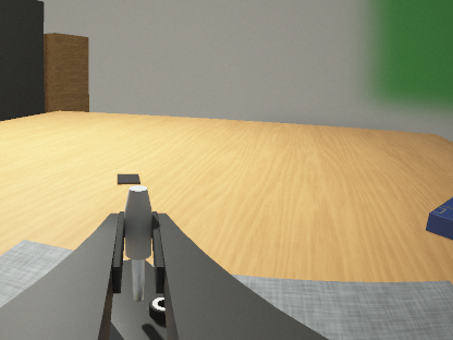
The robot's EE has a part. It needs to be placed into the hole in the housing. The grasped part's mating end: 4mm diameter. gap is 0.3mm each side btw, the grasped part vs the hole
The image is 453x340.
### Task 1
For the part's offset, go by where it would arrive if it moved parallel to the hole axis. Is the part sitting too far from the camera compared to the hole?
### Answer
No
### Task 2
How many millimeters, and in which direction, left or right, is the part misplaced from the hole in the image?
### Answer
8.7 mm, left
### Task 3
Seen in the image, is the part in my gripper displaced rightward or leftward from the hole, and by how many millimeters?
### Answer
Leftward, 8.7 mm
